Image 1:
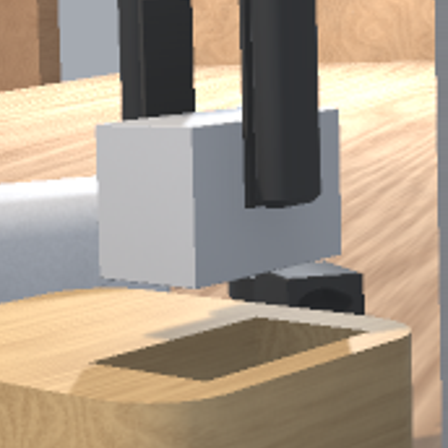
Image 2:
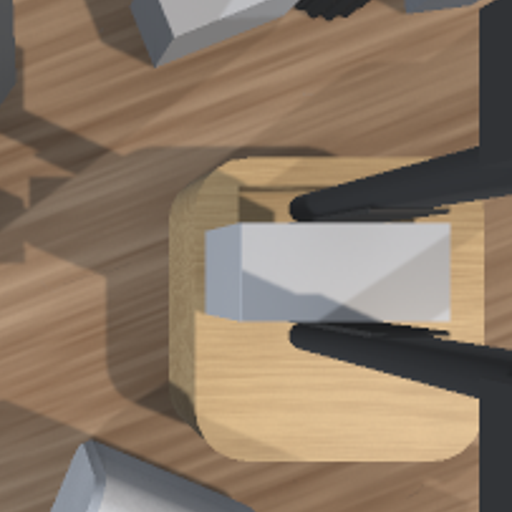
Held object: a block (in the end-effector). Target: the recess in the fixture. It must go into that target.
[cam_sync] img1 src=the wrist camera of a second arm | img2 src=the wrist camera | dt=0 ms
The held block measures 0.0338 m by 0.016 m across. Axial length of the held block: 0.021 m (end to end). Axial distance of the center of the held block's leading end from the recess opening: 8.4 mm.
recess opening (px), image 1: x=233, y=346
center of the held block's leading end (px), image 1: x=224, y=266
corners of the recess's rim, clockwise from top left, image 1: x=88, y=362, x=256, y=316, x=370, y=331, x=206, y=381
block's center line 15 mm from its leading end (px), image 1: x=221, y=158
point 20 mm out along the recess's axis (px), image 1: x=229, y=194
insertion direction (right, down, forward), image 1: [0.04, 1.00, 0.08]
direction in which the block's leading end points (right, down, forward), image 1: [0.04, 1.00, 0.08]
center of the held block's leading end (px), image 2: x=293, y=272
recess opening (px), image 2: x=326, y=230
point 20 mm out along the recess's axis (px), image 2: x=379, y=222
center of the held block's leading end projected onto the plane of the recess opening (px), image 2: x=276, y=272
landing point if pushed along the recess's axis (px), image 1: x=225, y=326
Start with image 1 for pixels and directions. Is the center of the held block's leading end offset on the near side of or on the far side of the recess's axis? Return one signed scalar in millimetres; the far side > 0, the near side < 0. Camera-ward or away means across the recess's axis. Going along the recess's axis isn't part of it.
13.5
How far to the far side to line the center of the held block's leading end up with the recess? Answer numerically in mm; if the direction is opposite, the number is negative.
-13.5
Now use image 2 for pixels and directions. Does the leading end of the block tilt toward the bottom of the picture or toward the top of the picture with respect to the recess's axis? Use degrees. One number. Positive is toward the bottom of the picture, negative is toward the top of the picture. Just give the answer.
0.2
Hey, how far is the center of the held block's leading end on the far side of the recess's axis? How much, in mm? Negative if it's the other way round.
-10.9
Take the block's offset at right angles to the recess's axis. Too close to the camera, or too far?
Too close.
